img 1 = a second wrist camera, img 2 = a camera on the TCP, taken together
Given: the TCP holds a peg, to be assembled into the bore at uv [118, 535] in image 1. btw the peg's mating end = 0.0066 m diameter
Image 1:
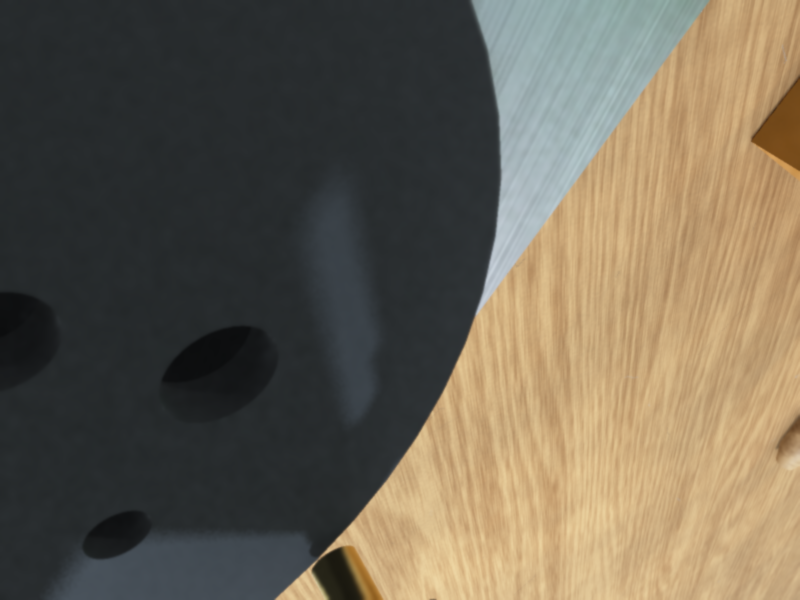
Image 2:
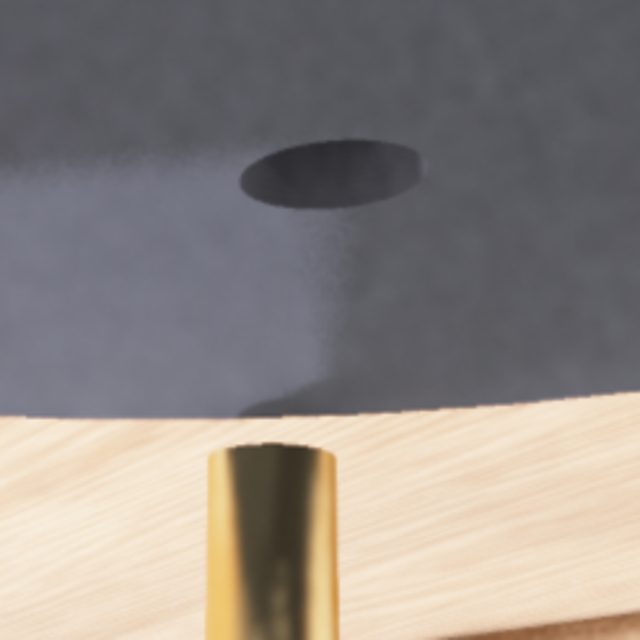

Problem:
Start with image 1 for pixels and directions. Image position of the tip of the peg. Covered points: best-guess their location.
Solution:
[333, 561]
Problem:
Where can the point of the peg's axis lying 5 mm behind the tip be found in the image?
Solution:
[350, 593]
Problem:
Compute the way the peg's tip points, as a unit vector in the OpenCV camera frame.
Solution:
[-0.49, -0.65, 0.58]
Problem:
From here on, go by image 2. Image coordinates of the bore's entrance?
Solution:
[333, 175]
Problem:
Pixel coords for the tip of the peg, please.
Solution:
[272, 459]
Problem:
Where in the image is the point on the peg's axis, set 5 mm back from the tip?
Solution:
[272, 560]
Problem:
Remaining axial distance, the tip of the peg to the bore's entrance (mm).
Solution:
2.2 mm
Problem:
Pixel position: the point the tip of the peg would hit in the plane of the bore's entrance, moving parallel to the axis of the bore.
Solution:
[269, 416]
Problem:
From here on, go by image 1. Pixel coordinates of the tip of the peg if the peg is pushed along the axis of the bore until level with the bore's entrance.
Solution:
[325, 548]
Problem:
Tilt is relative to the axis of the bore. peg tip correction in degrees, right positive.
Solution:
-3.4
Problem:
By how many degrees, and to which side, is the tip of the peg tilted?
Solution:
3.4° to the right
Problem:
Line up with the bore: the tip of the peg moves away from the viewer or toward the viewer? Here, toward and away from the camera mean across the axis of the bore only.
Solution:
toward
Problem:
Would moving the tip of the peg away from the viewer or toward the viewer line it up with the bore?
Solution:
toward
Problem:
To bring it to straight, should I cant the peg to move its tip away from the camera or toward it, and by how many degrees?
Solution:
Tip away from the camera, 2.5°
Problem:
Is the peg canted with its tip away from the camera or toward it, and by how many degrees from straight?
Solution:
Tip toward the camera, 2.5°
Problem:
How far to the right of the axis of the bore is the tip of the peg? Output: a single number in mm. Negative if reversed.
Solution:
19.8
